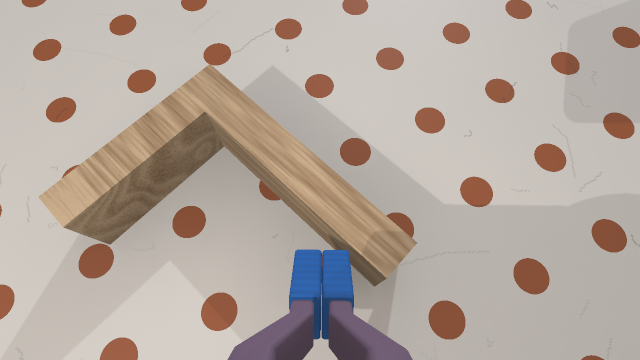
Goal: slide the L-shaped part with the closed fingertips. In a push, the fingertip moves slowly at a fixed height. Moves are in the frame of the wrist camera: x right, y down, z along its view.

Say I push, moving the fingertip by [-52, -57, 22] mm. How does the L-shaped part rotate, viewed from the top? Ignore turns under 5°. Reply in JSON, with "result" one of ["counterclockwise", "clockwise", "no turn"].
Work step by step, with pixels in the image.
The push goes from [321, 269] to [183, 103].
In the image, it goes mostly up.
The center of mass is at [236, 171]. Projected to the push's height, it's at [231, 162].
The push's line passes through the center of mass.
Pushing up, through the center of mass, slides it with almost no turn.
Answer: {"result": "no turn"}

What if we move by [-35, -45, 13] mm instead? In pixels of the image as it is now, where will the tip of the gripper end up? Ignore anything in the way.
[222, 133]
